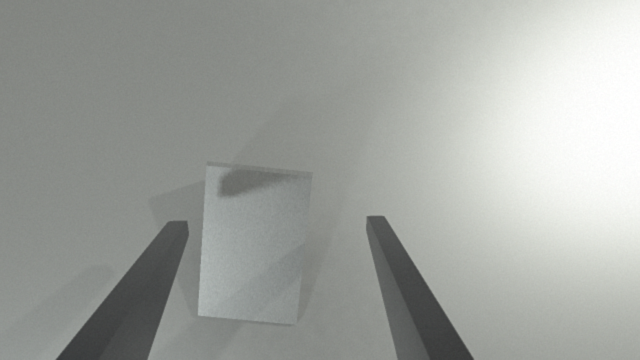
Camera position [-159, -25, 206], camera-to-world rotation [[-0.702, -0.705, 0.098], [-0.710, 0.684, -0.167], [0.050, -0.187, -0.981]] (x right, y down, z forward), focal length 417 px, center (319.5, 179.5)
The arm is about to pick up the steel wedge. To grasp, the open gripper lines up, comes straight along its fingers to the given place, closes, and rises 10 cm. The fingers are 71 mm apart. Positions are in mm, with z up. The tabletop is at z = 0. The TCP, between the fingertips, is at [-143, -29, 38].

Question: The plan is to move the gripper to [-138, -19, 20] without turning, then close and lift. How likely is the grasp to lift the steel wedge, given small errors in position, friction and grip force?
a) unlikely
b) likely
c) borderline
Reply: a
